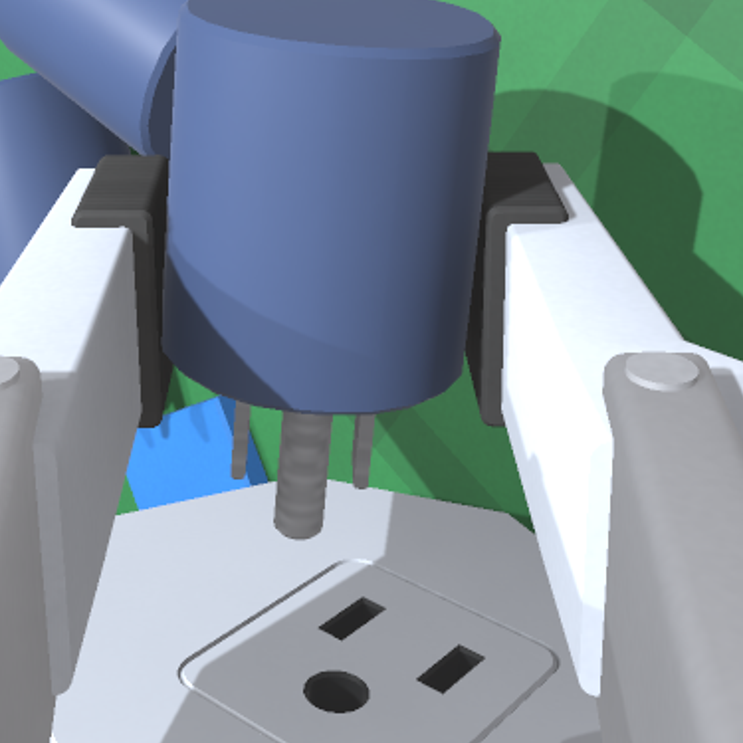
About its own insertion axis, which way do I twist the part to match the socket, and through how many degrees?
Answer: Clockwise, through 39 degrees.

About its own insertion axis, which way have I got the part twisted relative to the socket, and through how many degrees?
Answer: Counterclockwise, through 39 degrees.

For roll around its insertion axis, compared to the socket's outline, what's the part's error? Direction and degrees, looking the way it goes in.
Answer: Counterclockwise 39°

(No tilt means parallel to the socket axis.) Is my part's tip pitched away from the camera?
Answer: Yes.

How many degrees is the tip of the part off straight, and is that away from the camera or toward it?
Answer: 3°, away from the camera

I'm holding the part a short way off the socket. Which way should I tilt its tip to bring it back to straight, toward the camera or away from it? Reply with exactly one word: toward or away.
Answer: toward

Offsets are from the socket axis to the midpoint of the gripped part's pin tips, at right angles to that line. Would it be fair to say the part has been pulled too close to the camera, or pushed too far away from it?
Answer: pushed

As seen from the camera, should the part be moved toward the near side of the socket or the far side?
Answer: near

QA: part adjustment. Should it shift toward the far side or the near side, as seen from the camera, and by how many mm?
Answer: Near side, 1.5 mm

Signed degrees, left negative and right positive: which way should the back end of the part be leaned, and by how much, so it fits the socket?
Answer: -2°

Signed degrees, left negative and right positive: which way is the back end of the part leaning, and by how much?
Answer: +2°

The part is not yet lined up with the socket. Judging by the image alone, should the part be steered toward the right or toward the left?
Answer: Toward the right

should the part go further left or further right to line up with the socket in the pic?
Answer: further right

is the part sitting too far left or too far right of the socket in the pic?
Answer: too far left
